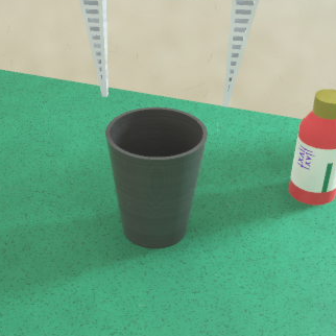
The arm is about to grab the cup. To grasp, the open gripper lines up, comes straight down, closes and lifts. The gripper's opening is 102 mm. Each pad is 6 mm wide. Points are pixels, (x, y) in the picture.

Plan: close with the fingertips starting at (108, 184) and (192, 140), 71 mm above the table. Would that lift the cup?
Yes.
